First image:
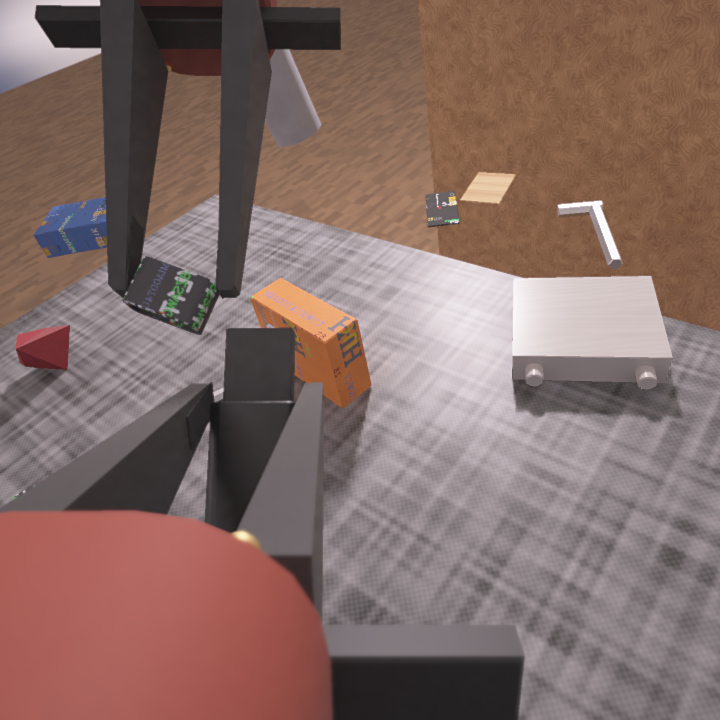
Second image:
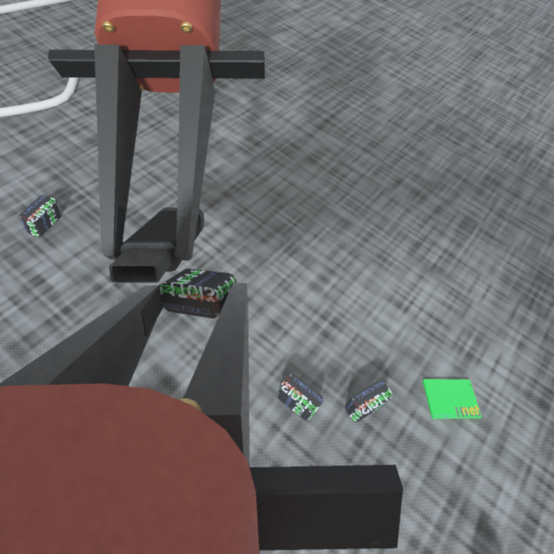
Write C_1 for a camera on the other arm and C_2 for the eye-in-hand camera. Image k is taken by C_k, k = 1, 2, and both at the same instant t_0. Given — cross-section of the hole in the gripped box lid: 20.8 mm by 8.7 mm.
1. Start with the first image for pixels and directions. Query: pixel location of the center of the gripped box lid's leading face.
(162, 318)

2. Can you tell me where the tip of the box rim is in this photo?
(261, 331)

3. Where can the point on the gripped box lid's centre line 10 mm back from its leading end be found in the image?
(176, 289)

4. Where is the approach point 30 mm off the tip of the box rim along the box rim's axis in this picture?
(264, 237)

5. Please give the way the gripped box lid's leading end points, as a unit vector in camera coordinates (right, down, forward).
[-0.35, 0.91, -0.22]

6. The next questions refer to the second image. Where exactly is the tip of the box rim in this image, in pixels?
(134, 273)

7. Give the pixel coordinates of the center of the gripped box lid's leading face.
(209, 284)

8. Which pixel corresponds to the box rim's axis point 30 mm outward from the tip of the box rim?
(107, 304)

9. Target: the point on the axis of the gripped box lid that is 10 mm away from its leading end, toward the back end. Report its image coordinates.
(196, 294)

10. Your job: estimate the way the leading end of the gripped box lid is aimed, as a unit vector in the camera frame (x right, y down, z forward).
[0.35, -0.35, 0.87]

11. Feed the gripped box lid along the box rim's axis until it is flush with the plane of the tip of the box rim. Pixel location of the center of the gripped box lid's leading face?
(211, 280)

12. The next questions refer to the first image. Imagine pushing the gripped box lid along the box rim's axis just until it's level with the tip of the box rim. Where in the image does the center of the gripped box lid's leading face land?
(161, 334)

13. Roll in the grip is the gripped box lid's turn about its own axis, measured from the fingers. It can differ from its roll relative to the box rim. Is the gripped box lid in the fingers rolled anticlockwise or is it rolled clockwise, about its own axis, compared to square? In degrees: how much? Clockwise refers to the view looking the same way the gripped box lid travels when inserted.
0.2° anticlockwise

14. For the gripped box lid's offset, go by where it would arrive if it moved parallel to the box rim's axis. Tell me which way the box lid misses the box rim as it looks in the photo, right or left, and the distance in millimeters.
Left, 29.1 millimeters

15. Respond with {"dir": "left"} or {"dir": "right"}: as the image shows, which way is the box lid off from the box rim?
{"dir": "left"}

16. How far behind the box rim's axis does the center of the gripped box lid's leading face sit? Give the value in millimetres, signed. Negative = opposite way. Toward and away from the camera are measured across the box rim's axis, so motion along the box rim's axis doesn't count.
11.0

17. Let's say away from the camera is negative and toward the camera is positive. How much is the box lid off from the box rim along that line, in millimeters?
-11.0 mm

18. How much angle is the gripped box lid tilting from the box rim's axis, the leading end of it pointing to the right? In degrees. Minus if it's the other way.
-20.2

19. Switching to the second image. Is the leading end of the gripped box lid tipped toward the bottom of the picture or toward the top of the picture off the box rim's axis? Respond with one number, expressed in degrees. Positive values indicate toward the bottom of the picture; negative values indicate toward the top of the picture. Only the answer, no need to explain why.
-1.3
